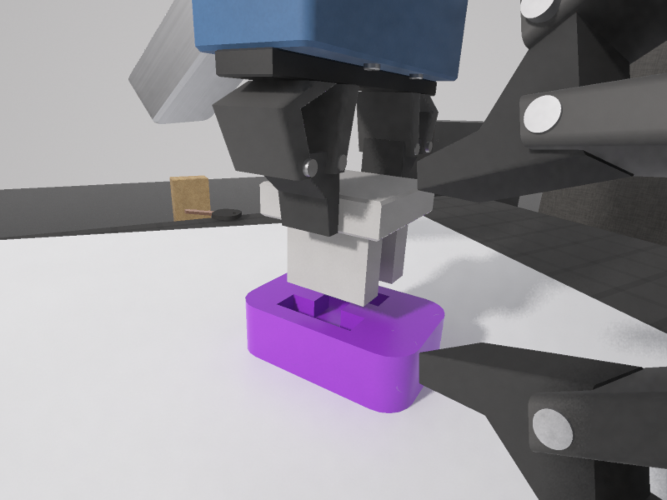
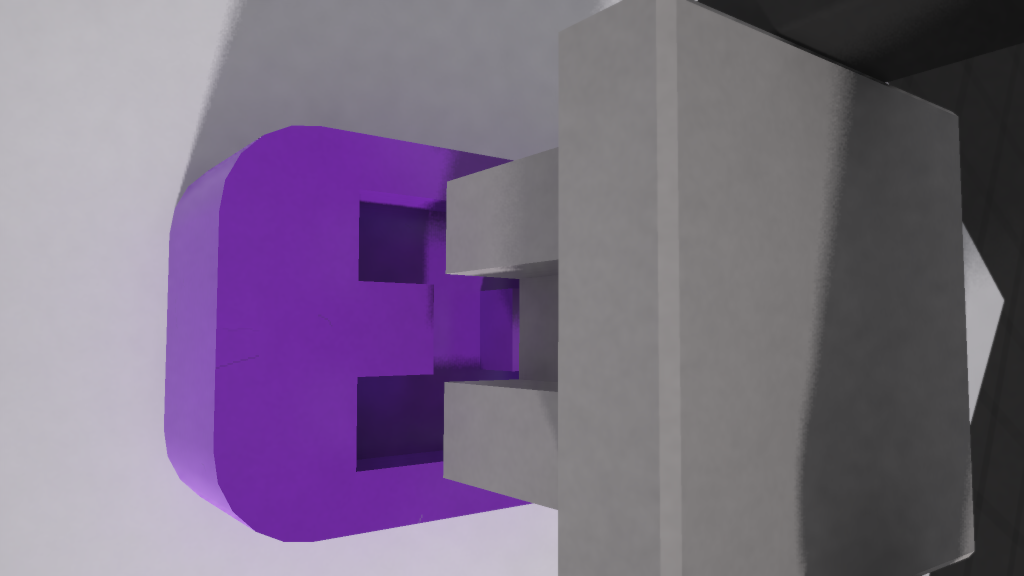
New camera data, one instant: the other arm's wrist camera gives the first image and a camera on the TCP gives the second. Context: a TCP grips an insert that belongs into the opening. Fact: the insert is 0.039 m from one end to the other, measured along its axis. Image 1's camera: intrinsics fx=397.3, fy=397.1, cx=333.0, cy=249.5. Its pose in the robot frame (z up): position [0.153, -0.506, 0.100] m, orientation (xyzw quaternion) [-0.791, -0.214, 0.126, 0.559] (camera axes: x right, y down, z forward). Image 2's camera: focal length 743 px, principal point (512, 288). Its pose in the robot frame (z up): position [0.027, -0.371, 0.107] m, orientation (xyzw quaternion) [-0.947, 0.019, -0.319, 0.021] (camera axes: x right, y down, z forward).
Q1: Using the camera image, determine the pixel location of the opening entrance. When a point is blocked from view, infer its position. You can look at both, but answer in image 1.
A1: (335, 300)
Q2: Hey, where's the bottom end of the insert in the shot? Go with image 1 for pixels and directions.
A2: (346, 278)
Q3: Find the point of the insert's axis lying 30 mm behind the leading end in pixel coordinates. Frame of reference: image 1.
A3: (350, 206)
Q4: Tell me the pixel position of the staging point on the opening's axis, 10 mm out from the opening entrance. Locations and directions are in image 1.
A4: (336, 278)
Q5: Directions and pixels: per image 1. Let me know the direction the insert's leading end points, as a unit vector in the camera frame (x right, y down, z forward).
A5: [-0.04, 0.94, 0.34]
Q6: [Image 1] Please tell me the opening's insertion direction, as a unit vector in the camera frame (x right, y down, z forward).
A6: [-0.04, 0.94, 0.34]
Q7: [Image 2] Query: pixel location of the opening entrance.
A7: (474, 329)
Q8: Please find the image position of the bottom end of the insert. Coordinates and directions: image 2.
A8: (557, 329)
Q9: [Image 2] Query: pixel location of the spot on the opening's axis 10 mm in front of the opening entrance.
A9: (519, 328)
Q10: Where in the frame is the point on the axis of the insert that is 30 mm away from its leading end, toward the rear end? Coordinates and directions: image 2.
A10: (760, 327)
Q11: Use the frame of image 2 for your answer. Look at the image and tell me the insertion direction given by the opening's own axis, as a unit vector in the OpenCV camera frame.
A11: [-0.60, 0.05, 0.80]
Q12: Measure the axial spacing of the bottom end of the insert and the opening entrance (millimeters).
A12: 11.4 mm
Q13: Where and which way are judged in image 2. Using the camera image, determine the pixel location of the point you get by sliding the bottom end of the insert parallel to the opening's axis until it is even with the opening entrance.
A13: (504, 330)
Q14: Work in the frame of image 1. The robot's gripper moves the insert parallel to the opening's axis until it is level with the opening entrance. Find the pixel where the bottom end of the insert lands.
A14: (345, 303)
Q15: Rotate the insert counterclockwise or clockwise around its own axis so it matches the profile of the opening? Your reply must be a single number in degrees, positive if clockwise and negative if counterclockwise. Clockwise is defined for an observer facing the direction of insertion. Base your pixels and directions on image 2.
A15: -1
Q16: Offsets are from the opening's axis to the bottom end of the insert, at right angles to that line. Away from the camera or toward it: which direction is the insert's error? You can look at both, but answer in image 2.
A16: Away from the camera.
